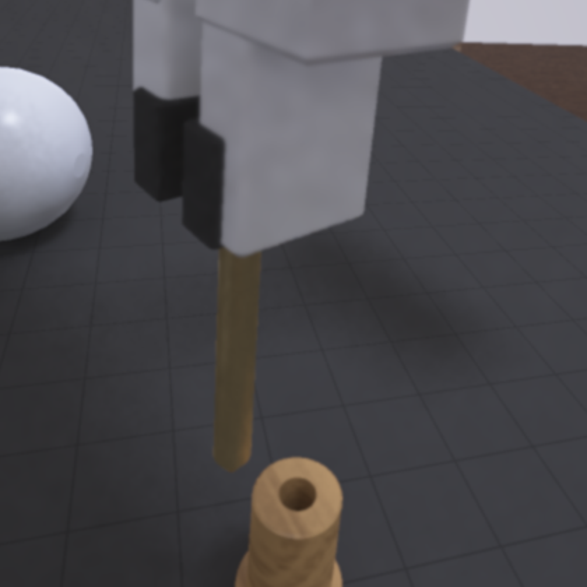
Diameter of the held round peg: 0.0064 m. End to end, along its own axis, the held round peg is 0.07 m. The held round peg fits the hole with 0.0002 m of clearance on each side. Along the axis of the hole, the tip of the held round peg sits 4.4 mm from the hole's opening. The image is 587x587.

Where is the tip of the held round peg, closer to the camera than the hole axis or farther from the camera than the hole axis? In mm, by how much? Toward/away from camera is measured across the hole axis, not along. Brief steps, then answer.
Tip at (231, 469), hole at (297, 493)
Gap along the axis ≈ 4.4 mm
Pushed straight in, it lands at (230, 488)
Its miss has a component of 2.9 px farther from the camera
Scale that way ≈ 5.06 px/mm
Offset = 2.9 / 5.06 = 0.6 mm
Answer: 0.6 mm farther
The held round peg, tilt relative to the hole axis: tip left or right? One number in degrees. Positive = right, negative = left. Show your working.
Tip at (231, 469)
30 mm back along its center line: (237, 327)
If it were straight, that would be at (239, 325)
The difference has a component of 1.7 px left
At about 6.3 px/mm, that's 1.7 / 6.3 = 0.3 mm
Its back end leans asin(0.3 / 30) = 1° that way, so its tip points right
Answer: 1
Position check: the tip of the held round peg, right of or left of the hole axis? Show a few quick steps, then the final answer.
Tip at (231, 469), hole at (297, 493)
Gap along the axis ≈ 4.4 mm
Pushed straight in, it lands at (230, 488)
Its miss has a component of 67.4 px left
Scale that way ≈ 5.67 px/mm
Offset = 67.4 / 5.67 = 11.9 mm
Answer: Left
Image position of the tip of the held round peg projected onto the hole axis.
(299, 474)
